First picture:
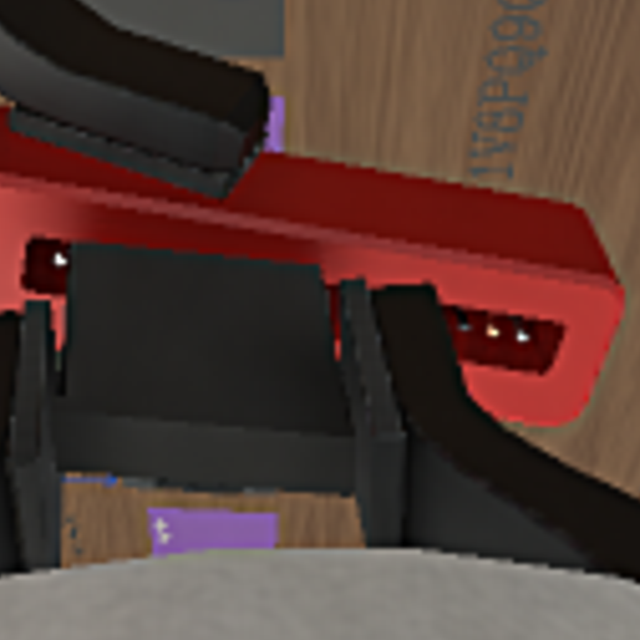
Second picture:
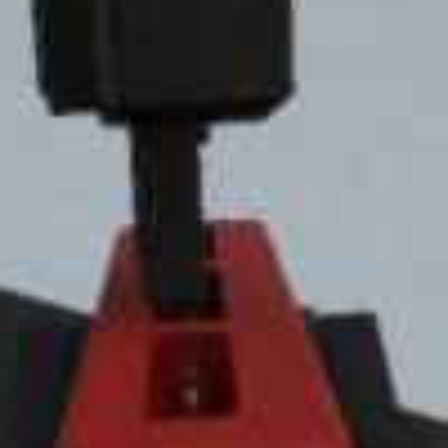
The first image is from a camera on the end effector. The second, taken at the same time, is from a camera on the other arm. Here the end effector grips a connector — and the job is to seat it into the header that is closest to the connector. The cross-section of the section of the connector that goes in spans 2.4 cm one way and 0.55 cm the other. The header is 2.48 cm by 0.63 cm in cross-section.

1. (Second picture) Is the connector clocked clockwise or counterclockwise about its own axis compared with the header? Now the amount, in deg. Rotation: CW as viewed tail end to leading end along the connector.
counterclockwise, 3 degrees

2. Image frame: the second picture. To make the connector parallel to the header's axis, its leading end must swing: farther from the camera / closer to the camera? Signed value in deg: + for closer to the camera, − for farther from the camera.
-1

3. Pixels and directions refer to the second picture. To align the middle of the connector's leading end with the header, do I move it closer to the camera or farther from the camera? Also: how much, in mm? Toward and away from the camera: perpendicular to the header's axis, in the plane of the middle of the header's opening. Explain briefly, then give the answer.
The second picture: leading end at [168, 282], header at [188, 293]
The first picture: leading end at [193, 275], header at [151, 283]
Let g be the gap along the axis, d the offset away from the second picture's camera, and s the offset to the right in the second picture
s ≈ -1.8 mm
In the second picture it looks 1.1 mm out along the axis: 0.98 g + 0.19 d = 1.1
In the first picture it looks 4.0 mm across the axis (right is positive): 0.99 d - 0.15 s = 4.0
Solving: g = 0.4 mm, d = 3.8 mm
So: closer, 3.8 mm

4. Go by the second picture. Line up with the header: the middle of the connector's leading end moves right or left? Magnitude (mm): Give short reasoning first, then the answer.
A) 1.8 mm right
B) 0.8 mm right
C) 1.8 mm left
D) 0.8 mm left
Leading end at [168, 282], header at [188, 293]
Gap along the axis ≈ 0.4 mm
Pushed straight in, it lands at [168, 286]
Its miss has a component of 19.4 px left
Scale that way ≈ 10.76 px/mm
Offset = 19.4 / 10.76 = 1.8 mm
So: A

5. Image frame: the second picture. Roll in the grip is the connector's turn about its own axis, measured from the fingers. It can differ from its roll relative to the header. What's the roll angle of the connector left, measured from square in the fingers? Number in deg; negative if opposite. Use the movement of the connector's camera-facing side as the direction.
11
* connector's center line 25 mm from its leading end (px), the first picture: [203, 430]
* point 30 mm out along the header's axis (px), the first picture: [147, 473]
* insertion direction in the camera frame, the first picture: [0.00, -0.54, 0.84]
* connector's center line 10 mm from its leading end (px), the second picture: [163, 175]
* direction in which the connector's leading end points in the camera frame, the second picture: [0.05, 0.97, 0.25]
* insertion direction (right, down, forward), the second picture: [0.05, 0.96, 0.27]
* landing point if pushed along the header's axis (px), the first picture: [193, 273]
